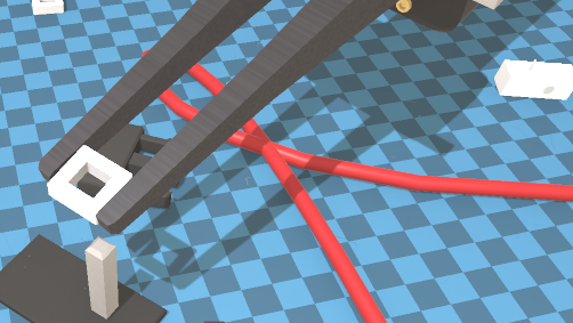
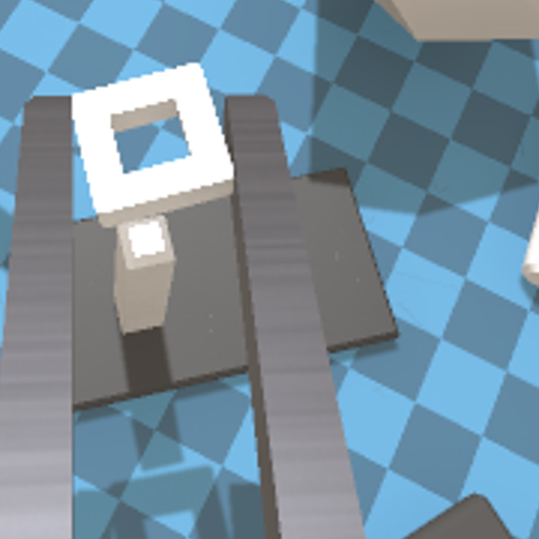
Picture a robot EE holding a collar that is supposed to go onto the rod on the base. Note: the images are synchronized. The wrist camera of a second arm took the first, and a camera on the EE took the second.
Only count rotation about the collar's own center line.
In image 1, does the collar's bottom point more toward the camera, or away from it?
Away
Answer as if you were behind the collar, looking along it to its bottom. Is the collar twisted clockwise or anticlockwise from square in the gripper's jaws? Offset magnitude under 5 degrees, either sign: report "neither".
Anticlockwise
